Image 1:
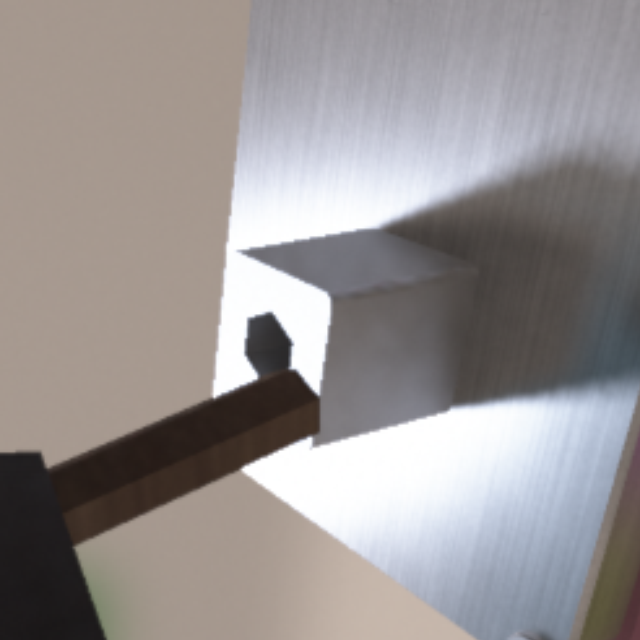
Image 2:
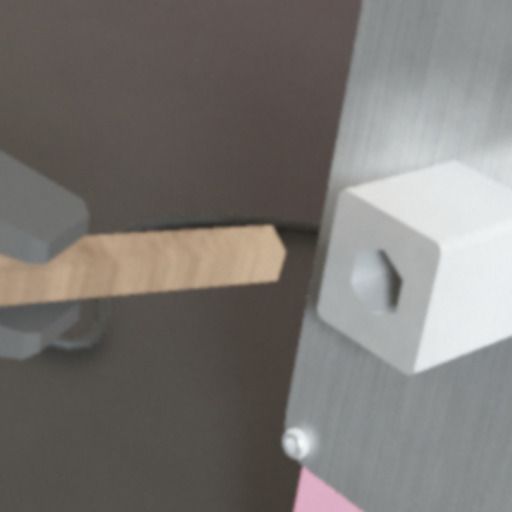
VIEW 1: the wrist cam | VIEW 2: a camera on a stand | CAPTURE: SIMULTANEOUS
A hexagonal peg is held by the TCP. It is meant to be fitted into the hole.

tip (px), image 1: (298, 400)
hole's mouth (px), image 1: (267, 348)
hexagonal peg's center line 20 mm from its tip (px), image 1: (172, 456)
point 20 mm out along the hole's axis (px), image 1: (152, 373)
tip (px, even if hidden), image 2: (266, 254)
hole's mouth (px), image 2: (376, 282)
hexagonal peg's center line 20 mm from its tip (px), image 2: (173, 260)
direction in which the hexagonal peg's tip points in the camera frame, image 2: [0.71, -0.09, 0.69]
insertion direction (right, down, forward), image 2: [0.73, -0.25, 0.64]
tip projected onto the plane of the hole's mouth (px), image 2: (304, 243)
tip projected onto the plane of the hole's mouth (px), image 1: (350, 387)

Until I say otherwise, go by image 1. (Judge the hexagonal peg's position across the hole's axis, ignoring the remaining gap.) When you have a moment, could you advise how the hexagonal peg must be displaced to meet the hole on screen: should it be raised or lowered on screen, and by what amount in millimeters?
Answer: Raised, 8 mm

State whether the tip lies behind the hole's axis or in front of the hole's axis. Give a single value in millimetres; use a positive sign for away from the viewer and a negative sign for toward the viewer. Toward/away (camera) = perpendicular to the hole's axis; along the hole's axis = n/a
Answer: -15

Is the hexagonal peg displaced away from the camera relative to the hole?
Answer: No

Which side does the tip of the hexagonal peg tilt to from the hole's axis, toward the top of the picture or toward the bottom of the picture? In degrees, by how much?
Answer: 9 degrees up

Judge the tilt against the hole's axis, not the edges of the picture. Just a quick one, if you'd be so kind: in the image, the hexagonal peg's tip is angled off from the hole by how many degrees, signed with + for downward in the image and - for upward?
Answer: -9°

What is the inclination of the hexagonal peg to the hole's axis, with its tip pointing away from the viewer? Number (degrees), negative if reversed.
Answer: -4

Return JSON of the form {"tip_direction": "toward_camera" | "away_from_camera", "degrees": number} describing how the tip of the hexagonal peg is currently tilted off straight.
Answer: {"tip_direction": "toward_camera", "degrees": 4}
